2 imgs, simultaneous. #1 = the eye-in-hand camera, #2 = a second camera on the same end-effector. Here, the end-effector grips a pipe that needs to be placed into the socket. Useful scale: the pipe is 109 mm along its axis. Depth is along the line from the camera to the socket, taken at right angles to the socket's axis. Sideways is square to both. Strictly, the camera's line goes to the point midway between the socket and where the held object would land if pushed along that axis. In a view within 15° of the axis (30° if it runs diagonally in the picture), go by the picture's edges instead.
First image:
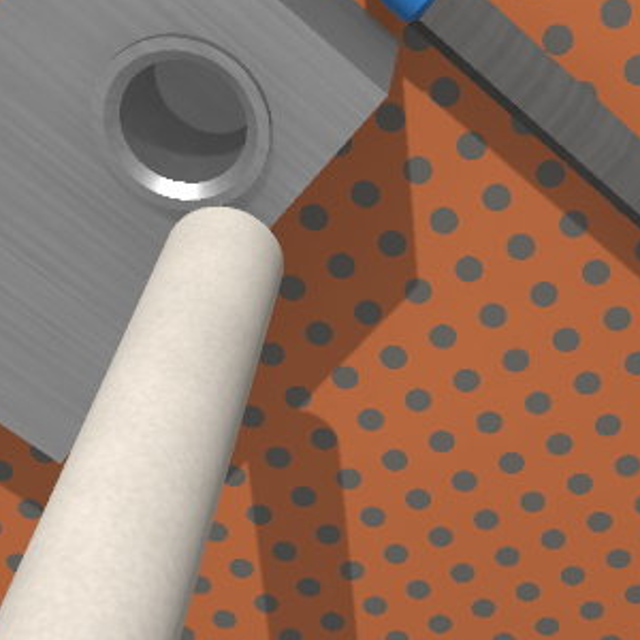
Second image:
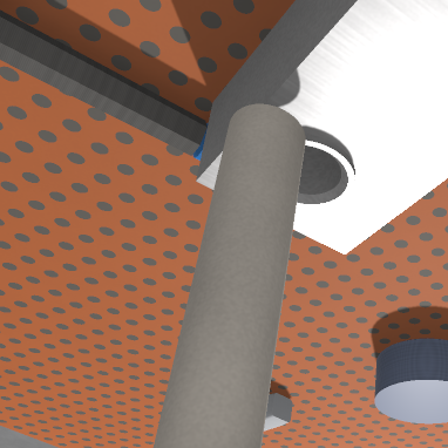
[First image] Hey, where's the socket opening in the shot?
(180, 127)
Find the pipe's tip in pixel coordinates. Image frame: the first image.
(224, 260)
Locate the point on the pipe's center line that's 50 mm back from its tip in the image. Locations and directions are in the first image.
(141, 489)
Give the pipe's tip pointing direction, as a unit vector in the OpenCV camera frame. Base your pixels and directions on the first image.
[0.00, -0.58, 0.81]
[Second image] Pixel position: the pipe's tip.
(267, 135)
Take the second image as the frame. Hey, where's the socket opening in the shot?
(305, 176)
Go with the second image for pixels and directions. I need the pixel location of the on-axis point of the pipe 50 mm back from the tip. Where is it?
(230, 331)
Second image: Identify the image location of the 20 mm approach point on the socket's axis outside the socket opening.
(296, 245)
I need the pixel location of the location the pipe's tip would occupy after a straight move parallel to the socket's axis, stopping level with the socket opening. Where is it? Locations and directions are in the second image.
(269, 120)
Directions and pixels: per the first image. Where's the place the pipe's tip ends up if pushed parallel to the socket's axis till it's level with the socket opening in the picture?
(230, 247)
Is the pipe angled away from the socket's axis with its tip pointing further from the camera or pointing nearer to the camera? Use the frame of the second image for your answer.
further
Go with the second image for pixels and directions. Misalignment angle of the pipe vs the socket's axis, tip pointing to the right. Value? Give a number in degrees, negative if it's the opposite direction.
1
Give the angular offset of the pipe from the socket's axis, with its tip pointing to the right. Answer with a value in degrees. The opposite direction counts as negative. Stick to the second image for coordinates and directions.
1
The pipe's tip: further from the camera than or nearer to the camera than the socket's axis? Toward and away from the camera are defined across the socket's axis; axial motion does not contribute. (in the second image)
nearer
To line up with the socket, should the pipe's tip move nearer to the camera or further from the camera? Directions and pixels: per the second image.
further
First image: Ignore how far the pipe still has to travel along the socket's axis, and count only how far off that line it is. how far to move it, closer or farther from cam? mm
closer, 12.1 mm
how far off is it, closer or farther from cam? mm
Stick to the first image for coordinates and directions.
farther, 12.1 mm
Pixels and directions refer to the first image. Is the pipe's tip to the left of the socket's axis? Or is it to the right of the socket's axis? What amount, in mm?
right, 12.9 mm
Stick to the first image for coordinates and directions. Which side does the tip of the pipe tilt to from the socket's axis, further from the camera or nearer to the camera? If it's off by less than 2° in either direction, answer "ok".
nearer
